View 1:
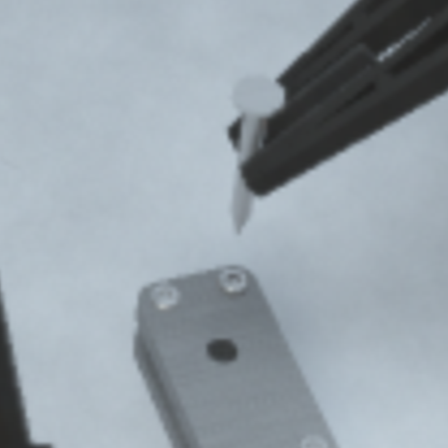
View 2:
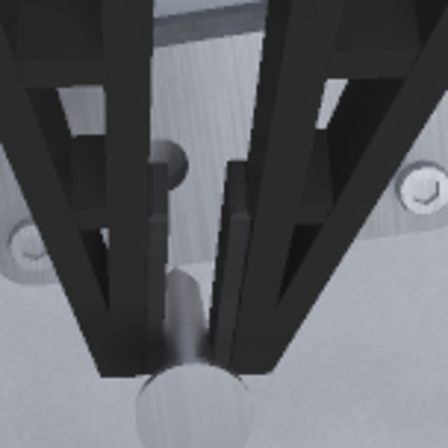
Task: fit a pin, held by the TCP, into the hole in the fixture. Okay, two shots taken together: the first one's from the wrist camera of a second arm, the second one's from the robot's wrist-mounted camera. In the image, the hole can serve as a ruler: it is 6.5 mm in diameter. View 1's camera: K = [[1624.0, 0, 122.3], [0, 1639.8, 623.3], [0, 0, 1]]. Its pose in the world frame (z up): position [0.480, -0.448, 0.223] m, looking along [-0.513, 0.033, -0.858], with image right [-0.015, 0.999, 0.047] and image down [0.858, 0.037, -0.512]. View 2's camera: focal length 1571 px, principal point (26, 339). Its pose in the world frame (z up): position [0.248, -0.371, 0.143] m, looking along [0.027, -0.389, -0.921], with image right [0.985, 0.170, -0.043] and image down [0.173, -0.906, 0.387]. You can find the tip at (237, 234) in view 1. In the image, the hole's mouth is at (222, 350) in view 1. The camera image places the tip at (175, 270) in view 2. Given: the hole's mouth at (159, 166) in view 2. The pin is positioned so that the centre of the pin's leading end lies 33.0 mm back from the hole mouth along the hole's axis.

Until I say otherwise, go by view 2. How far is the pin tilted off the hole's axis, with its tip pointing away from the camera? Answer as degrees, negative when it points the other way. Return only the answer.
0

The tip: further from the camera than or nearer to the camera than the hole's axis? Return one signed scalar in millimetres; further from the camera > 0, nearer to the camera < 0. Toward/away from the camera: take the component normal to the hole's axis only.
0.6

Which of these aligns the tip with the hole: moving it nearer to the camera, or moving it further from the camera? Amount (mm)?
Nearer, 0.6 mm
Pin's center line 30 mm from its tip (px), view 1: (256, 106)
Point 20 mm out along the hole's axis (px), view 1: (232, 281)
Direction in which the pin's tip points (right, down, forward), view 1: [-0.05, 0.51, 0.86]
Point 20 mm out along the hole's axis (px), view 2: (166, 221)
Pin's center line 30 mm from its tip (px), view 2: (192, 403)
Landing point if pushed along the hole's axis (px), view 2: (162, 170)
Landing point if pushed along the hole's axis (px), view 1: (220, 352)
